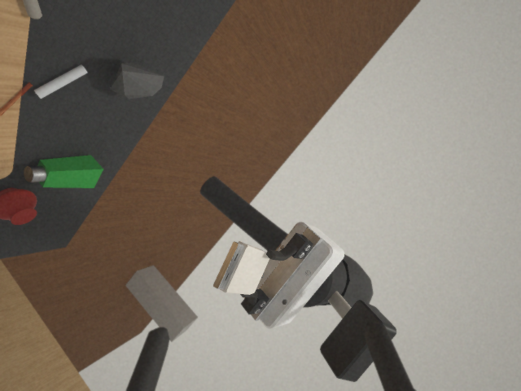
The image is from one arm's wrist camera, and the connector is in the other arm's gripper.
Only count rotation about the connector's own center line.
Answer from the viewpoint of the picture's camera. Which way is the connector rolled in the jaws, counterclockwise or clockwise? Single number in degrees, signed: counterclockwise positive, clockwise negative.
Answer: 18
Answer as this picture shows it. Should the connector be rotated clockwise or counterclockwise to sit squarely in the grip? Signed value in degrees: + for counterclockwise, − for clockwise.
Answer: -18
